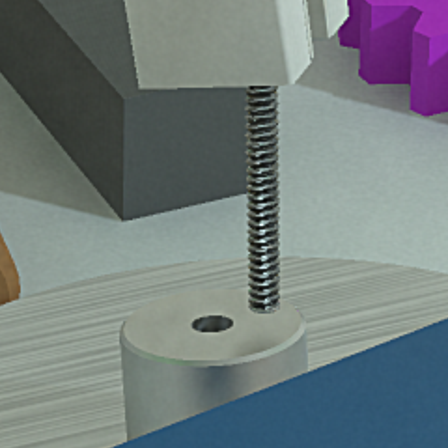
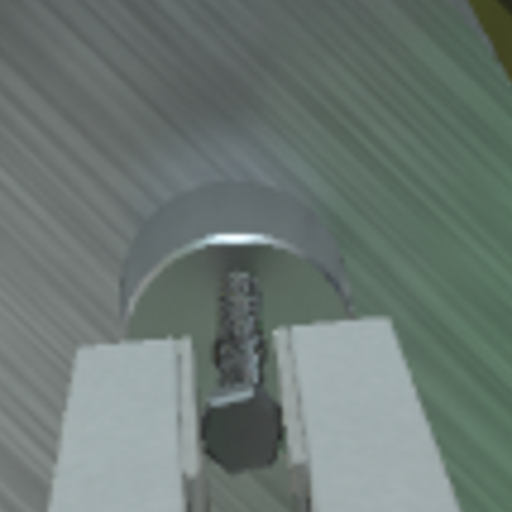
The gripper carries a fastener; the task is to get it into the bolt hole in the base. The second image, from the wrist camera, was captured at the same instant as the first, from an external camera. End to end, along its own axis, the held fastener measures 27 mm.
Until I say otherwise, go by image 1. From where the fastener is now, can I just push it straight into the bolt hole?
Not yet. Tilt the fastener's back end 3 deg to the left, pivoting on its tip. Shift the fastener 0.48 cm to the left and 0.21 cm away from the viewer. Then slide it straight in.
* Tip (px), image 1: [264, 308]
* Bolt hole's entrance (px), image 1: [212, 323]
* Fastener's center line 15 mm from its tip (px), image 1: [262, 151]
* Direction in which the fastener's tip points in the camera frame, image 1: [0.03, 0.95, 0.31]
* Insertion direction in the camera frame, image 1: [0.07, 0.95, 0.31]
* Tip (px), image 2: [239, 291]
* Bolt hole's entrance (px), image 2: [239, 352]
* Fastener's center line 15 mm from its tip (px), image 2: [240, 365]
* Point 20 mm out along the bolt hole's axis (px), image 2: [250, 471]
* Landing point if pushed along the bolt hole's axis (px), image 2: [238, 280]
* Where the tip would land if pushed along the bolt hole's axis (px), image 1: [265, 329]
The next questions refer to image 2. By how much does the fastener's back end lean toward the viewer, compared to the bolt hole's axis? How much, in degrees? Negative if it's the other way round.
2
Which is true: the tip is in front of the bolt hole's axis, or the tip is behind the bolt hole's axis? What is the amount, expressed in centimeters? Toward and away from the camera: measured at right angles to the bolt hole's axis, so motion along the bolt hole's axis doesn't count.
0.52 cm in front
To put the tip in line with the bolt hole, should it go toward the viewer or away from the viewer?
Away
